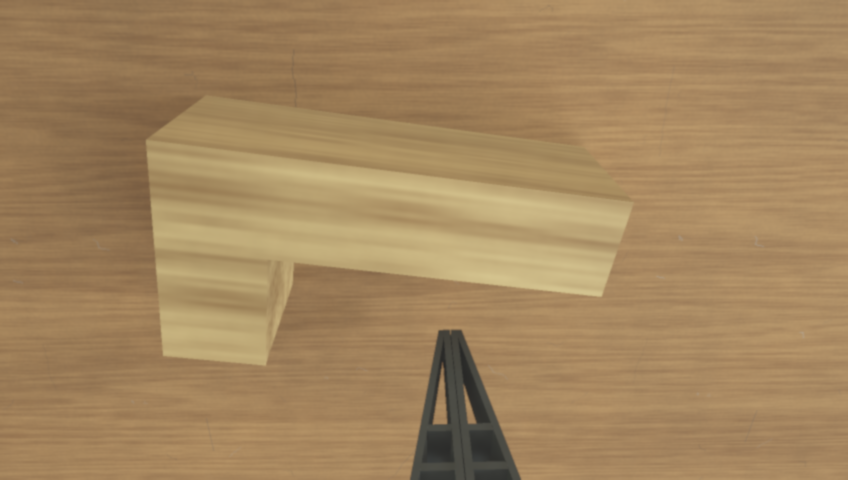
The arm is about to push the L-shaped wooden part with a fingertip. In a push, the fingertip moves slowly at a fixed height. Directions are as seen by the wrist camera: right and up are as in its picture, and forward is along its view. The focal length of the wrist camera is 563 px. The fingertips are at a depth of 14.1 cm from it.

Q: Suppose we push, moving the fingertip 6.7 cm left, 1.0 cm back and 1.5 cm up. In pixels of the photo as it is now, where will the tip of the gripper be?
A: [165, 286]

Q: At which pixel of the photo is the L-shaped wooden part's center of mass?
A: [356, 209]

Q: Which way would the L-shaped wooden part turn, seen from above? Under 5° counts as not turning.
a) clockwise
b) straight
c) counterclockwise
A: a

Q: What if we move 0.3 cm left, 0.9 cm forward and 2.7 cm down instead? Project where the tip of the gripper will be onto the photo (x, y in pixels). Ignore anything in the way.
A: [435, 435]

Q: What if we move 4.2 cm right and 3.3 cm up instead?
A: [616, 211]

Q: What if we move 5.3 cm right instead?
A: [659, 342]
